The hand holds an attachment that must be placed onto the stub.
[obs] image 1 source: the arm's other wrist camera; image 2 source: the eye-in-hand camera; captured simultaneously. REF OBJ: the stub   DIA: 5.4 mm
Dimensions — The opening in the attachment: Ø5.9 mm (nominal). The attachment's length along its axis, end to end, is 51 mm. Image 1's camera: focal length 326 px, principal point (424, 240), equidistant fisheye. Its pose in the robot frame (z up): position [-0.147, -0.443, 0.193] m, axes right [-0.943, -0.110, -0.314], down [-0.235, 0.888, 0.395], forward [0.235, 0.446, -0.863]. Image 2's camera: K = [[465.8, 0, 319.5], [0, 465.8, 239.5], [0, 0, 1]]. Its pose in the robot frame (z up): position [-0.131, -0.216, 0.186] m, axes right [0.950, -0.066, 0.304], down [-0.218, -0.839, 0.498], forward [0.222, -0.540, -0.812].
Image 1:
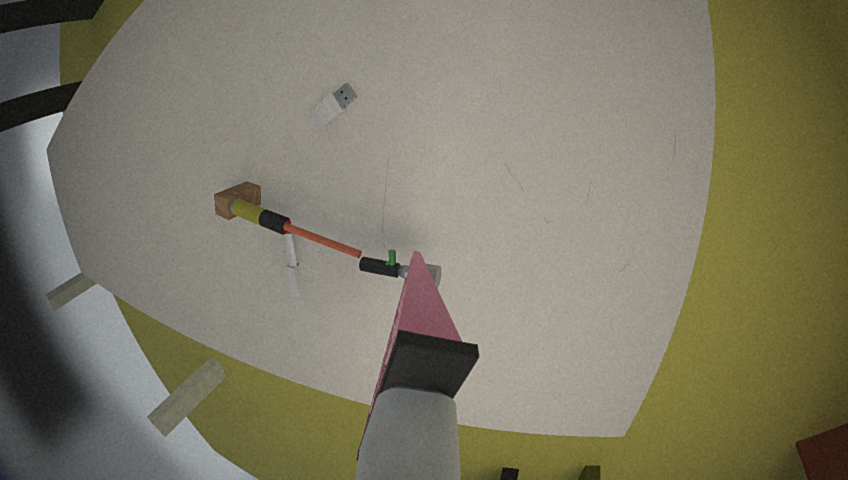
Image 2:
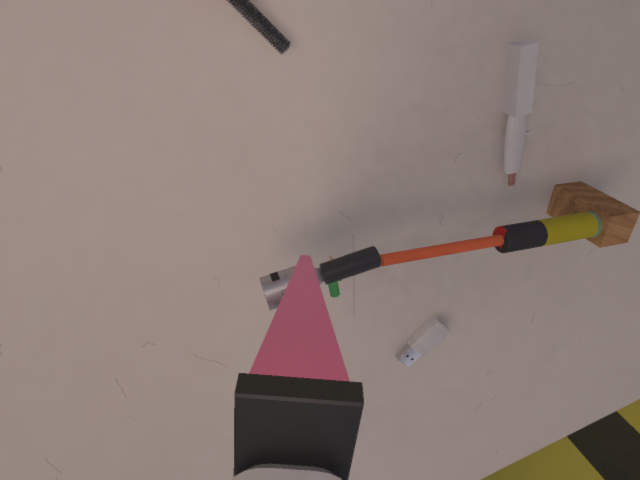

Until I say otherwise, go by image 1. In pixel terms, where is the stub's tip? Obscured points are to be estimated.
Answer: (359, 254)
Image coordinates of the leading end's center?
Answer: (362, 263)
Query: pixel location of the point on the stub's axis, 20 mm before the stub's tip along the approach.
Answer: (387, 264)
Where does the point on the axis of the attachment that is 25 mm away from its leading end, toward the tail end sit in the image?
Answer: (397, 270)
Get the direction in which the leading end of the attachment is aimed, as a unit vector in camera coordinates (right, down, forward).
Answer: [-0.95, -0.14, 0.28]
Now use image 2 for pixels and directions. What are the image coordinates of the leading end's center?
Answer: (376, 256)
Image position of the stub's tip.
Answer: (381, 260)
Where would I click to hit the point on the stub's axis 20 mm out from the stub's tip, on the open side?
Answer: (339, 267)
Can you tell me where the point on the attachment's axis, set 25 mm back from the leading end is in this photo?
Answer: (323, 274)
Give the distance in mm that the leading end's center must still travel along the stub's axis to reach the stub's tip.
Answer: 4 mm
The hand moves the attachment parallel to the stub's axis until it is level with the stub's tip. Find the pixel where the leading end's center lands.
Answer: (384, 254)
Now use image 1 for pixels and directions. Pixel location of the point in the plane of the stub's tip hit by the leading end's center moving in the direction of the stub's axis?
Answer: (357, 261)
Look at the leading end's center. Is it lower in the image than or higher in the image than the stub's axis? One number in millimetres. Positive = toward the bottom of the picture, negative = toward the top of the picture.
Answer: +5
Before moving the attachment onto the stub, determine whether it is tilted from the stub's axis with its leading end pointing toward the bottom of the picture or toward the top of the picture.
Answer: Down
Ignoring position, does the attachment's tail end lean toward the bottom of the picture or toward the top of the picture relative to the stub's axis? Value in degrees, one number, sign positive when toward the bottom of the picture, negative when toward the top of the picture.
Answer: -9
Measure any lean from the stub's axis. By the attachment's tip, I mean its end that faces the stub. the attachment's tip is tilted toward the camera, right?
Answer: no
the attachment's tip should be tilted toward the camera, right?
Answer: yes
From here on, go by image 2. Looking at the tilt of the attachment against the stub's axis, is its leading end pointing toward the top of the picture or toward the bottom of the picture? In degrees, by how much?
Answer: 9° up
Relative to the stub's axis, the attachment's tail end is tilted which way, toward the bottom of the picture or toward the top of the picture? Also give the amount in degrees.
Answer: 9° down
